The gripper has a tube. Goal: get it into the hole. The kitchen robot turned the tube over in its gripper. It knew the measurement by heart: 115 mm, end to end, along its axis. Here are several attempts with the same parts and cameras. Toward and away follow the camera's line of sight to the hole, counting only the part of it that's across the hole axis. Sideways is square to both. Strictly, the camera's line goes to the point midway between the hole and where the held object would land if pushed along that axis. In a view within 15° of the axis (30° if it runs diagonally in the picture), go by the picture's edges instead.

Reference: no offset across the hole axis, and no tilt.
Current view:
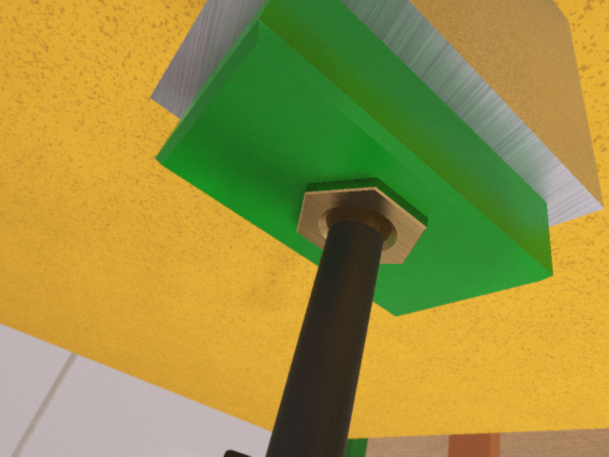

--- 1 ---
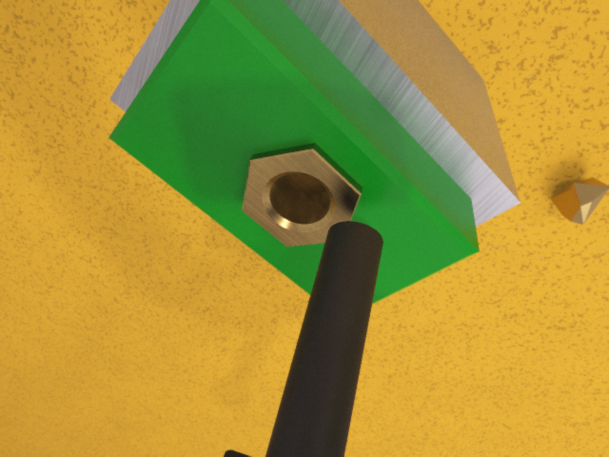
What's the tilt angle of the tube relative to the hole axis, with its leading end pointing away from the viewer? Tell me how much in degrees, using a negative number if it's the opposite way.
-14
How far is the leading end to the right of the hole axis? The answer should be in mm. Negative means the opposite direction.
14.9
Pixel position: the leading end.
x=355, y=238
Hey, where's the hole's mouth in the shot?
x=298, y=203

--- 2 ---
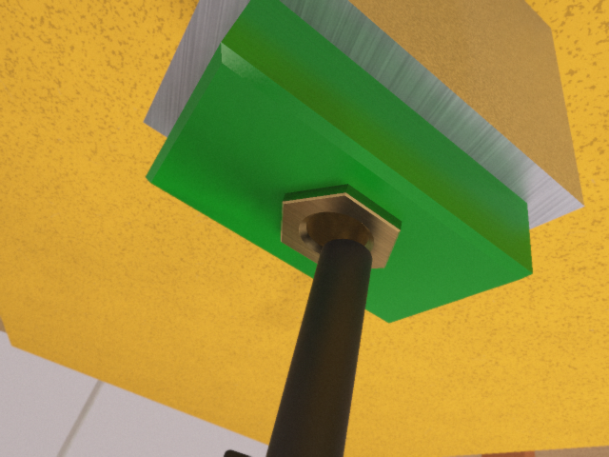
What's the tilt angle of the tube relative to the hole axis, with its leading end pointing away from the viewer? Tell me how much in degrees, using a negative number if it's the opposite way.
8
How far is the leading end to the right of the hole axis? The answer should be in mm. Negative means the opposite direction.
3.5
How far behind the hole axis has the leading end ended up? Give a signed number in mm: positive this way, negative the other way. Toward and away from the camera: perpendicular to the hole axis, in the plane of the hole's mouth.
4.3
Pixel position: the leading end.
x=346, y=257
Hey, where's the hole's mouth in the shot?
x=335, y=237

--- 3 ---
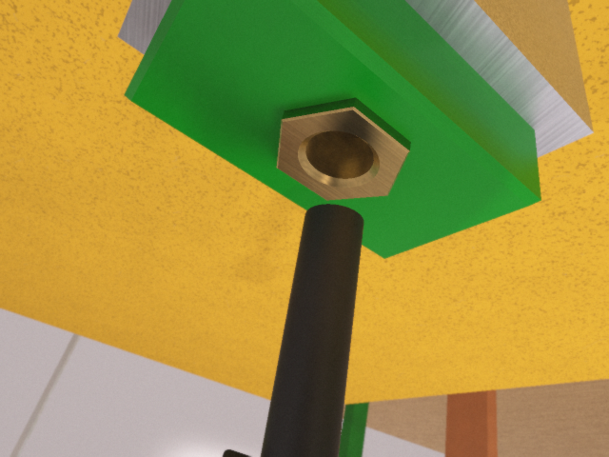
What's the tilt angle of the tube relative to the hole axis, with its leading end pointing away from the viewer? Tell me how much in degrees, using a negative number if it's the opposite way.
-4
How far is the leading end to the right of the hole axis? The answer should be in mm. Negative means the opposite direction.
2.0
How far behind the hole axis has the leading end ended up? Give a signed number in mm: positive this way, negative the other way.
4.4
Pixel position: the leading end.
x=334, y=219
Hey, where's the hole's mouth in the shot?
x=338, y=161

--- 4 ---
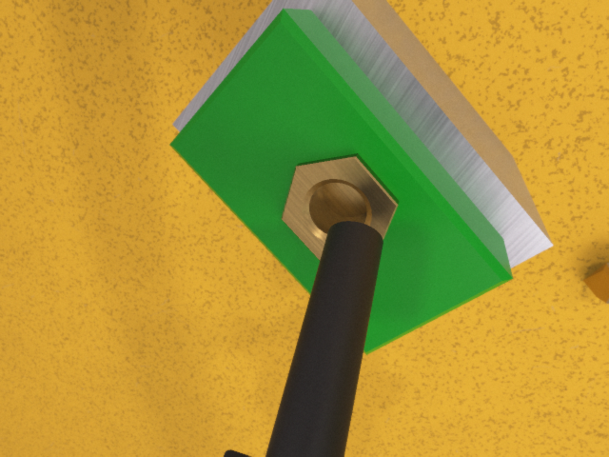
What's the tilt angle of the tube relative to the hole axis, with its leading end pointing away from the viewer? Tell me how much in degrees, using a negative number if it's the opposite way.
-25
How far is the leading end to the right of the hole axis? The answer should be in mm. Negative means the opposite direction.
6.8
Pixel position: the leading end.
x=355, y=238
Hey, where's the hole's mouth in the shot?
x=336, y=212

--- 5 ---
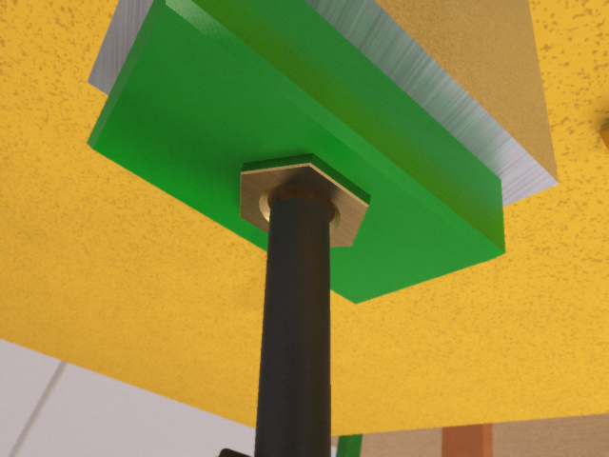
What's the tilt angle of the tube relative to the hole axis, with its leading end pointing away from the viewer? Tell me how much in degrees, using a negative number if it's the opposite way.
-7
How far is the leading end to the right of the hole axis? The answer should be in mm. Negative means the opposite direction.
0.1
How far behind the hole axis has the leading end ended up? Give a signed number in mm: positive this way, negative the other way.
-2.3
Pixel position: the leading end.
x=299, y=213
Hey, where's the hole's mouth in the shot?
x=299, y=212

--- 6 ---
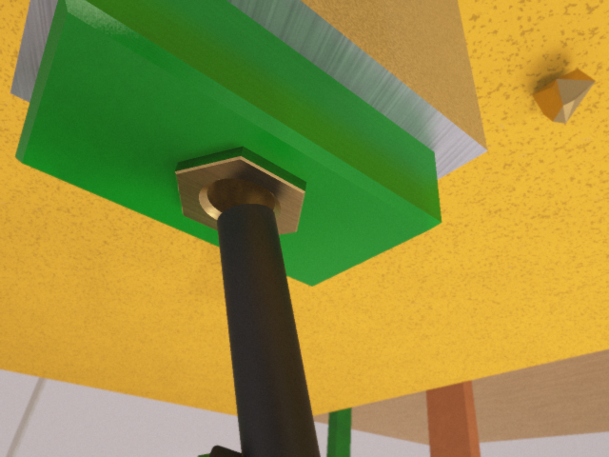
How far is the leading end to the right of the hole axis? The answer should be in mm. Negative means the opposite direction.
2.0
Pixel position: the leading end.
x=246, y=220
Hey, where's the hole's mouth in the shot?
x=240, y=205

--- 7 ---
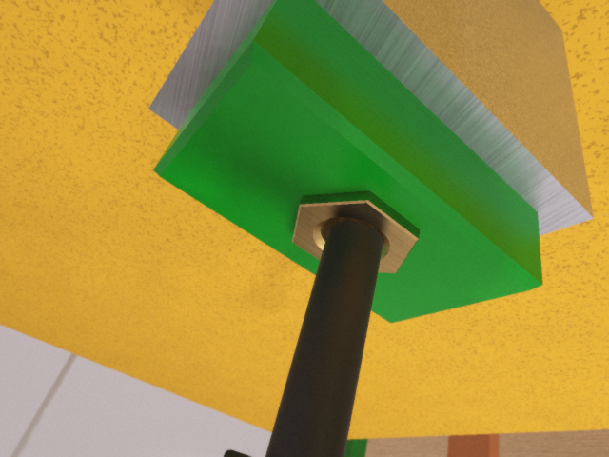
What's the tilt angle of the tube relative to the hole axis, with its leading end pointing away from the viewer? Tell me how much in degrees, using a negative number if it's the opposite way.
0
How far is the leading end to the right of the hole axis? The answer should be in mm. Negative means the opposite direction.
0.8
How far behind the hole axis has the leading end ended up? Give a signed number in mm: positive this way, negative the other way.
-3.3
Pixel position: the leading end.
x=355, y=238
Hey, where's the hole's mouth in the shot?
x=350, y=241
